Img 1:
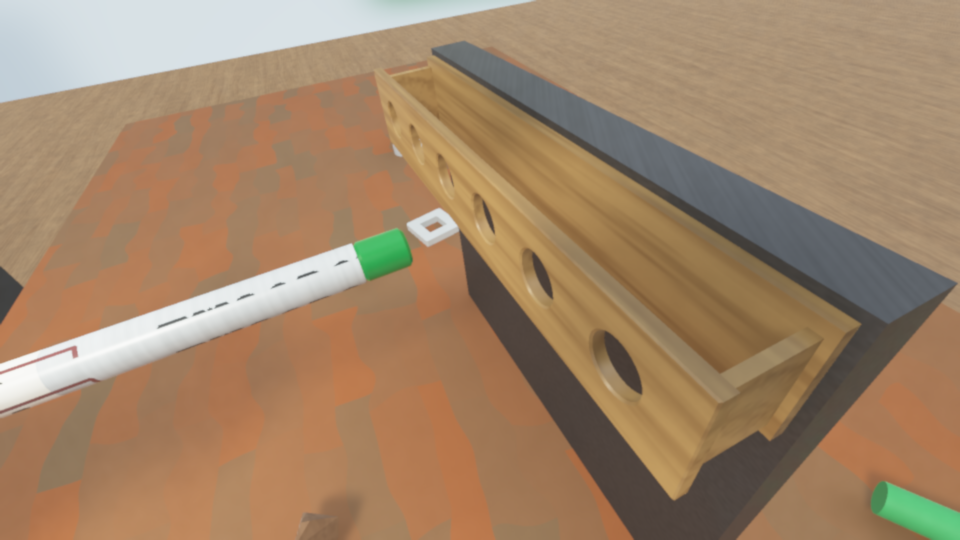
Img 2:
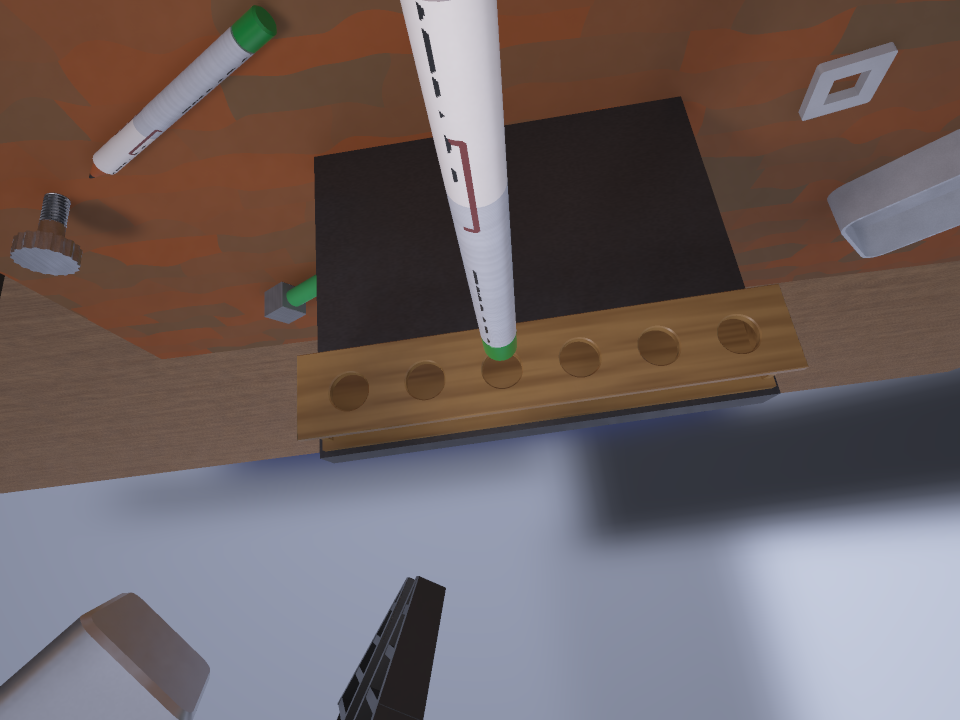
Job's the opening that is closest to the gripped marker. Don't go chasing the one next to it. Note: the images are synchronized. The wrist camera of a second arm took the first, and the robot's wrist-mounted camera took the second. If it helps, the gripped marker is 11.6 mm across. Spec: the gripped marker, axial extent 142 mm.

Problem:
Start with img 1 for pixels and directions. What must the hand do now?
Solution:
It's lined up and straight, so slide it straight in.
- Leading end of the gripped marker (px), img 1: (406, 246)
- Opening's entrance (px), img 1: (482, 219)
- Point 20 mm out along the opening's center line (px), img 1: (420, 240)
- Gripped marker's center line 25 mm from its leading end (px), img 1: (320, 276)
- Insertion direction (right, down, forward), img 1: [0.90, -0.35, 0.27]
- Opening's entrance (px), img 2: (502, 368)
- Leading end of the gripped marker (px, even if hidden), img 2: (500, 345)
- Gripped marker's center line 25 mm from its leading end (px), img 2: (496, 317)
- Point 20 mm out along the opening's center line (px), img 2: (499, 351)
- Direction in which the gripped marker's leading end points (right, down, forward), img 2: [0.09, 0.33, 0.94]
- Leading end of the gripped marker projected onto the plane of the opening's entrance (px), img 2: (503, 367)
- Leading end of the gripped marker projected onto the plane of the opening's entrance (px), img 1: (482, 219)
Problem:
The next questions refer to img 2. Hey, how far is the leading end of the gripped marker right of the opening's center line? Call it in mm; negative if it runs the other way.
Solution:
0.6
